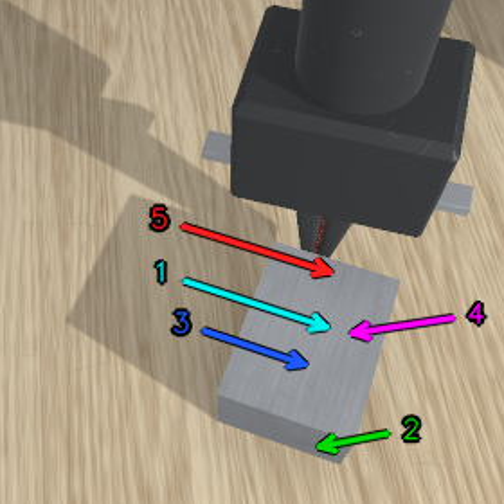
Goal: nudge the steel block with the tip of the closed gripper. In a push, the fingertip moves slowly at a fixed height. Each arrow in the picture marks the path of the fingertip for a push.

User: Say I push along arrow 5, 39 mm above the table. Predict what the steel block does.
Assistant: It slides, and turns clockwise by about 30° (seen from above).
